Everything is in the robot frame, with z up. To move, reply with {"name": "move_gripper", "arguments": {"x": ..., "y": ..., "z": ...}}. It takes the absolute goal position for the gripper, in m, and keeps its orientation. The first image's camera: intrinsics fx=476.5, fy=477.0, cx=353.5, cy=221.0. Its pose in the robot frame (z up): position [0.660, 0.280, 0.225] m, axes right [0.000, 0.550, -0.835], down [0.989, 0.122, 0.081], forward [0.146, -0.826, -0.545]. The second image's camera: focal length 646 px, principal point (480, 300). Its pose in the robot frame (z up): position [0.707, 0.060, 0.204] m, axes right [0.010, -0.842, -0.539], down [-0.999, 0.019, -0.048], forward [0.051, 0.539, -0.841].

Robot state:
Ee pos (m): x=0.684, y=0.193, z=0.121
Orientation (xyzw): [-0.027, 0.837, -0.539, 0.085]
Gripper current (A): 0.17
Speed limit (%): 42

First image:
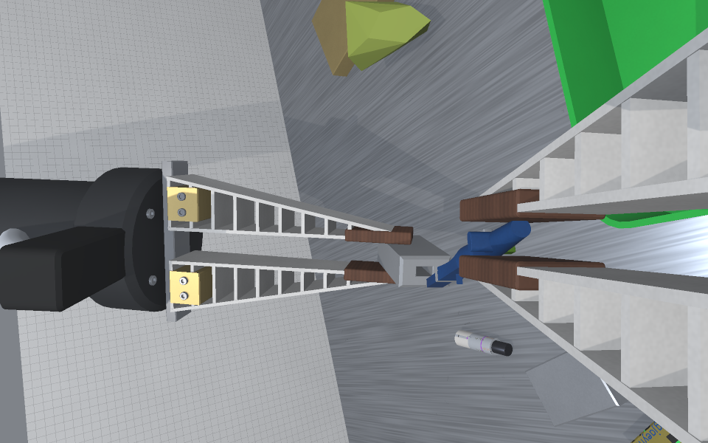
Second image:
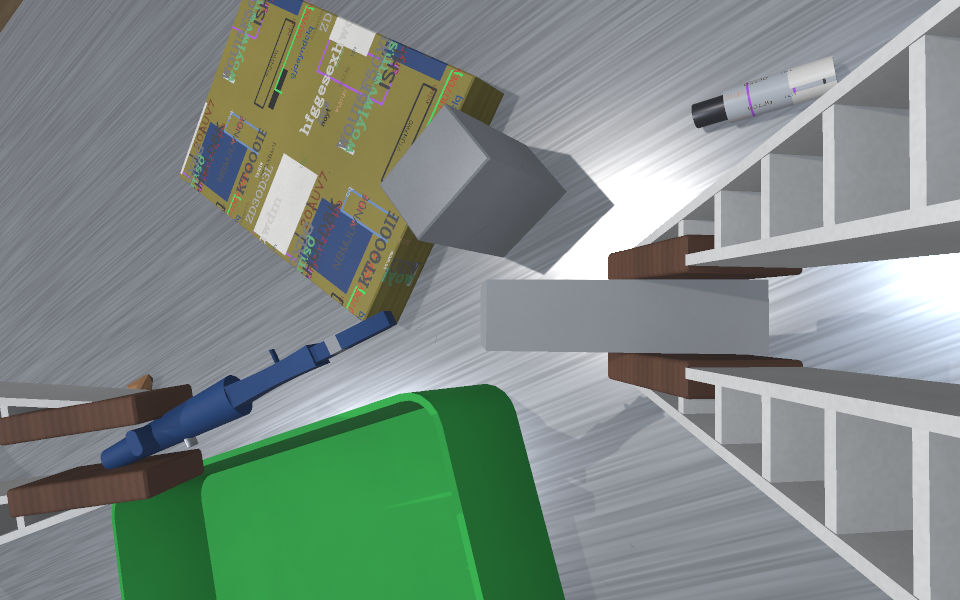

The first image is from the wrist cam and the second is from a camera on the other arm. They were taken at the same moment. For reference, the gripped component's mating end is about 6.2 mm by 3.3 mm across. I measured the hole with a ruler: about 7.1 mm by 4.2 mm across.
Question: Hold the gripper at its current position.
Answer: {"name": "move_gripper", "arguments": {"x": 0.684, "y": 0.193, "z": 0.121}}
